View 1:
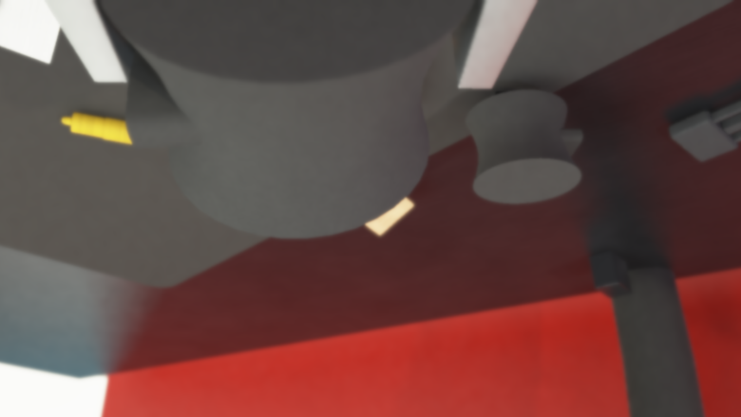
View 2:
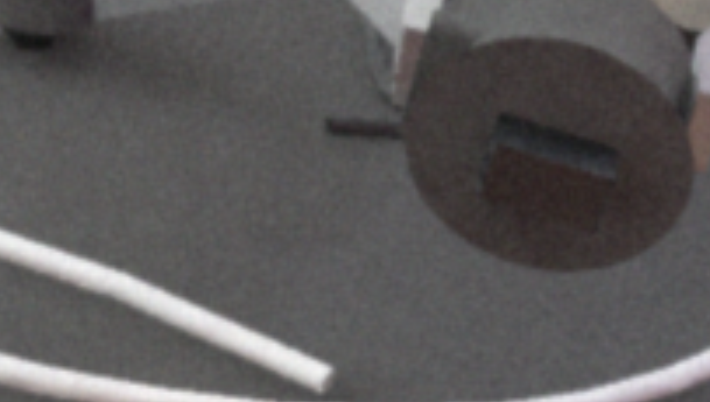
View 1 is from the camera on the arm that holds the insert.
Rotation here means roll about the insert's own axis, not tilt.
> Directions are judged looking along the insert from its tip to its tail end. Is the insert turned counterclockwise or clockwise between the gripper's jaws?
clockwise
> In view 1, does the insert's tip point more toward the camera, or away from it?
away
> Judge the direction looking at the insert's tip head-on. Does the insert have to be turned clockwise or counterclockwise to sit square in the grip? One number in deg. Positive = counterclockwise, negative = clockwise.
5.6
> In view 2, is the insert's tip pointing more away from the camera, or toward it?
toward
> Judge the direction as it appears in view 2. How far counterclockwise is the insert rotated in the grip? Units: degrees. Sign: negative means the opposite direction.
-5.6
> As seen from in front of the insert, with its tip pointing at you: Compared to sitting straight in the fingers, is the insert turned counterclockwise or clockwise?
clockwise
